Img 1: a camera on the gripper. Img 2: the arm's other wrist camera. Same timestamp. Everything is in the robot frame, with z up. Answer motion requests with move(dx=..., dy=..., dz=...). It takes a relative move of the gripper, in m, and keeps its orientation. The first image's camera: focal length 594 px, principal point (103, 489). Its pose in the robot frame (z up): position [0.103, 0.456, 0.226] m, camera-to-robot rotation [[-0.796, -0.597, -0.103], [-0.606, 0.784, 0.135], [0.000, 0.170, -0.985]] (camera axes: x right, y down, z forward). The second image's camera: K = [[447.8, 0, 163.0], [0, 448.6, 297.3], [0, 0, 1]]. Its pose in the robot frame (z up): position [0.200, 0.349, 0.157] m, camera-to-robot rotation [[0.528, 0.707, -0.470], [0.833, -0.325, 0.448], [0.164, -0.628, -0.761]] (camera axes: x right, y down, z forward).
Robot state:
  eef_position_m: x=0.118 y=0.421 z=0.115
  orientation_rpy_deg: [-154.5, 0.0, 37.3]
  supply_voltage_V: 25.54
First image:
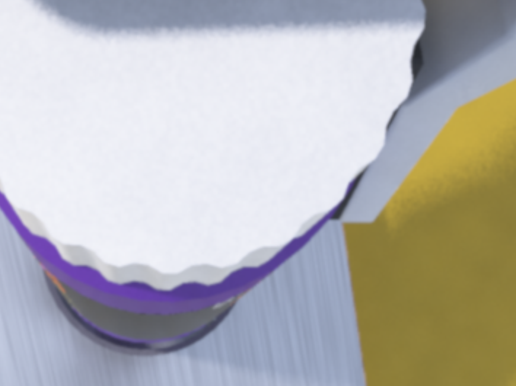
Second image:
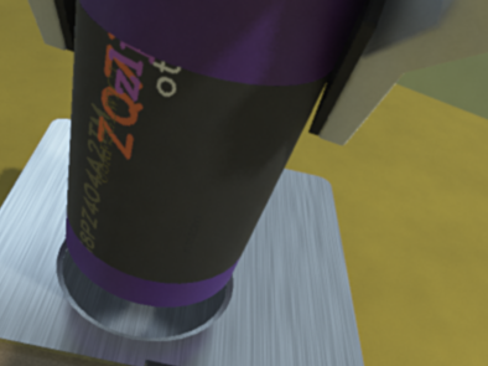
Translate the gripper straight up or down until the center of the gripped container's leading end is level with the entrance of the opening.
move(dx=0.000, dy=0.000, dz=-0.012)

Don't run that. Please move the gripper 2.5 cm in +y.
move(dx=0.000, dy=0.025, dz=0.000)
